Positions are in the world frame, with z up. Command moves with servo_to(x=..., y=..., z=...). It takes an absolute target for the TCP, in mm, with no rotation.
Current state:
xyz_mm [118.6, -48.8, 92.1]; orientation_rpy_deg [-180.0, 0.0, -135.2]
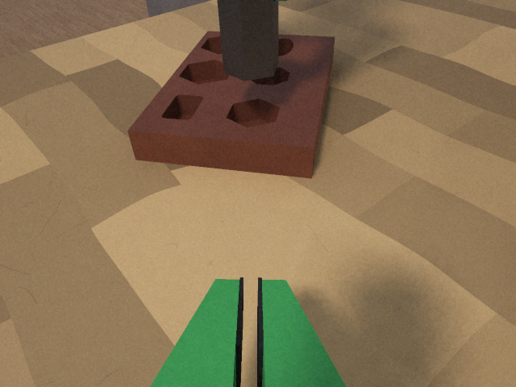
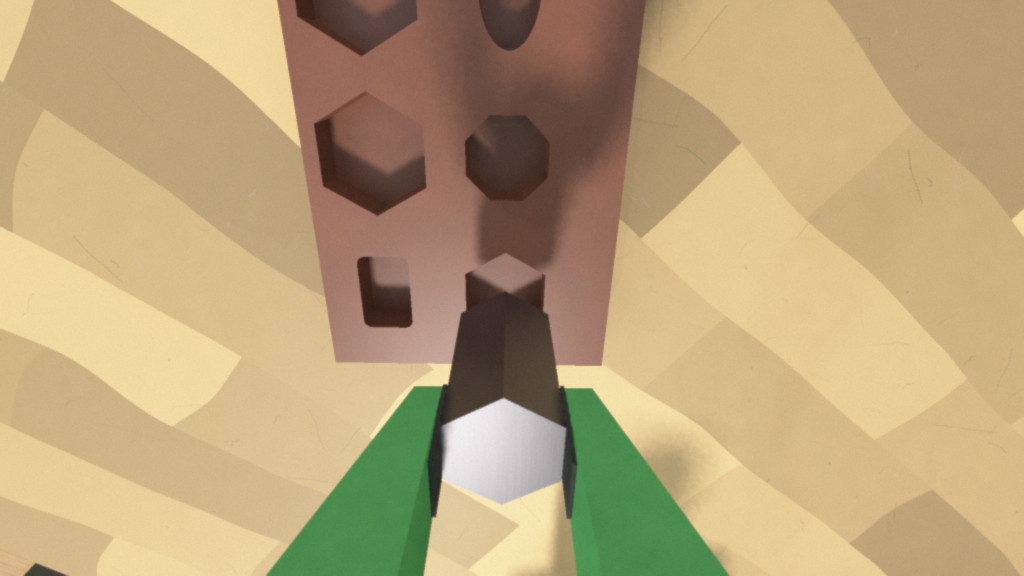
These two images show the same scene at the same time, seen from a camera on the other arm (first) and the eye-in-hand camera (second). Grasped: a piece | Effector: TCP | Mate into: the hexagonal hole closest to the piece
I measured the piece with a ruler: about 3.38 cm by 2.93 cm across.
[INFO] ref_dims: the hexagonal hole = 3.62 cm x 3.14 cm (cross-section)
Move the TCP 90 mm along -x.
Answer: servo_to(x=28.6, y=-48.8, z=92.1)
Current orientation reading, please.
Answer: [-180.0, 0.0, -135.2]
